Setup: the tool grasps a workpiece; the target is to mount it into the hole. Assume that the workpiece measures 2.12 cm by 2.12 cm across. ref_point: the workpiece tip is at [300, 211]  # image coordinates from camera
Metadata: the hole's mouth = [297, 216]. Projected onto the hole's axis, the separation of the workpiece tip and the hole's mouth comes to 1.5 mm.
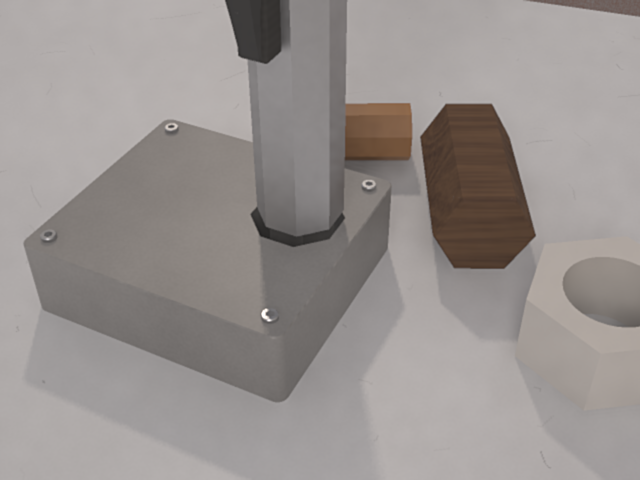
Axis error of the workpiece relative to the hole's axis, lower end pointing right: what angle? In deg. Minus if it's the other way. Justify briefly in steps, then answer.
Lower end at [300, 211]
50 mm back along its center line: [296, 38]
If it were straight, that would be at [296, 38]
The difference has a component of 0.5 px left
At about 4.42 px/mm, that's 0.5 / 4.42 = 0.1 mm
Its rear end leans asin(0.1 / 50) = 0° that way
Final answer: 0
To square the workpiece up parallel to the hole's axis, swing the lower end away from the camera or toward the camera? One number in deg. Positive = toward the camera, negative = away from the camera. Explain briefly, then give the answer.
Lower end at [300, 211]
50 mm back along its center line: [296, 38]
If it were straight, that would be at [296, 38]
The difference has a component of 0.3 px toward the camera
At about 2.07 px/mm, that's 0.3 / 2.07 = 0.1 mm
Its rear end leans asin(0.1 / 50) = 0° that way
Final answer: 0
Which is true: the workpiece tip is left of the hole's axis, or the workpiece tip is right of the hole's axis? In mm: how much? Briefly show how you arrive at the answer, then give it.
Lower end at [300, 211], hole at [297, 216]
Gap along the axis ≈ 1.5 mm
Pushed straight in, it lands at [300, 215]
Its miss has a component of 2.8 px right
Scale that way ≈ 3.78 px/mm
Offset = 2.8 / 3.78 = 0.7 mm
Final answer: Right, 0.7 mm
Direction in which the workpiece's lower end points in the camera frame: [0.01, 0.76, 0.65]
